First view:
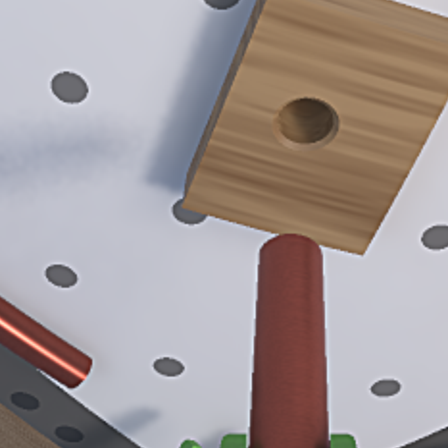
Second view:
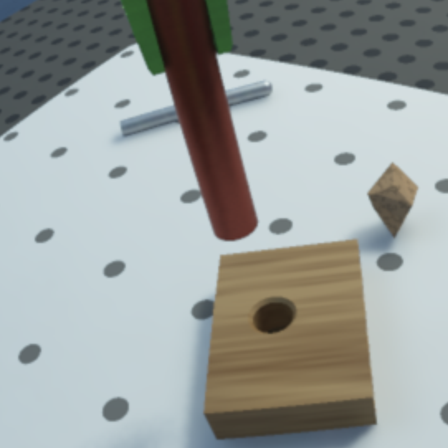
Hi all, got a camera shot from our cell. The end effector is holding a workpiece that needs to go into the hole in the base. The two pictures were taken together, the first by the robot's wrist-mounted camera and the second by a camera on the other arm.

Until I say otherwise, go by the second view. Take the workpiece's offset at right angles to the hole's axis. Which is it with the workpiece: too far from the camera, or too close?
Too close to the camera, 3.8 mm.
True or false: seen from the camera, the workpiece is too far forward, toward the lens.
True
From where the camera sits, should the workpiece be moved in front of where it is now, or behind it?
behind
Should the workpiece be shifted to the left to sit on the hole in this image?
No
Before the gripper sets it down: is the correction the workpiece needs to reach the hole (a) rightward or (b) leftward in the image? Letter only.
a
